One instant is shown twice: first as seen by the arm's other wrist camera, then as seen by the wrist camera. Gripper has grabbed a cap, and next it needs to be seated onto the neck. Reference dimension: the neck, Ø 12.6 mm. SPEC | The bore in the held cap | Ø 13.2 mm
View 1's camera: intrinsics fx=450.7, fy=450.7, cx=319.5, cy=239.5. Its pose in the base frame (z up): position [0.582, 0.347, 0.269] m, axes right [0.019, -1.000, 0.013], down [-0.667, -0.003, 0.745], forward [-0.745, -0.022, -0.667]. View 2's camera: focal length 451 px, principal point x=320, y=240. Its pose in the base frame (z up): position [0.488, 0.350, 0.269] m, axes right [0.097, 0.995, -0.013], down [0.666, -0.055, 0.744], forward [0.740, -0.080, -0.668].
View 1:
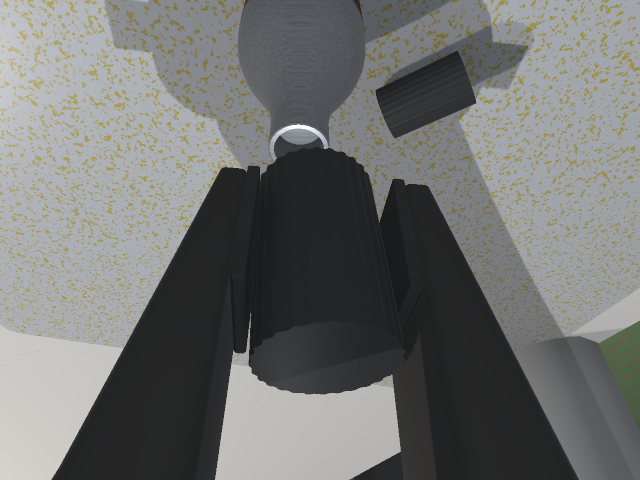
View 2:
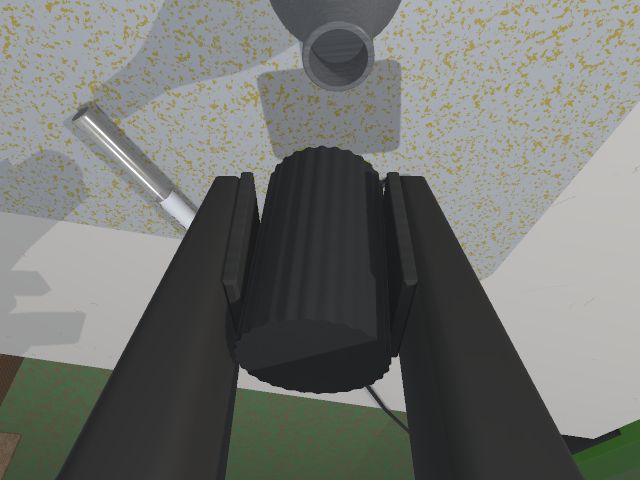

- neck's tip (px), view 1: x=299, y=149
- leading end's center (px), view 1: x=314, y=193
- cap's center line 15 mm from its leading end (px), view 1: x=320, y=270
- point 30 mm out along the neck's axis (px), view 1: x=295, y=263
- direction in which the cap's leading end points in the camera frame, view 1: [-0.06, -0.75, 0.66]
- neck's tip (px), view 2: x=338, y=59
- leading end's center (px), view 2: x=325, y=192
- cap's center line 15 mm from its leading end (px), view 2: x=319, y=269
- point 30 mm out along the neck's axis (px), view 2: x=341, y=169
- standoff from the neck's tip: 24 mm
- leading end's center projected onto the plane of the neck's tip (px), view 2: x=326, y=108
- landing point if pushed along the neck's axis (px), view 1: x=313, y=109
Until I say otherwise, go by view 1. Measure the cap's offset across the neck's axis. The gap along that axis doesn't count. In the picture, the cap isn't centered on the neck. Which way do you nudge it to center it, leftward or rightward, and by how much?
Leftward, 3 mm
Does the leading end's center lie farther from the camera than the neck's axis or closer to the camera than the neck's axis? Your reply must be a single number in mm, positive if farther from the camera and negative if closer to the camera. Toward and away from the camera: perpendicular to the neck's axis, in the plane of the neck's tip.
-10
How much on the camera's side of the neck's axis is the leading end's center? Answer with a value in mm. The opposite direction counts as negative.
10
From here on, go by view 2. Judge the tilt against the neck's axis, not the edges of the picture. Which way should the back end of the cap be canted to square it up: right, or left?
It should be canted right.
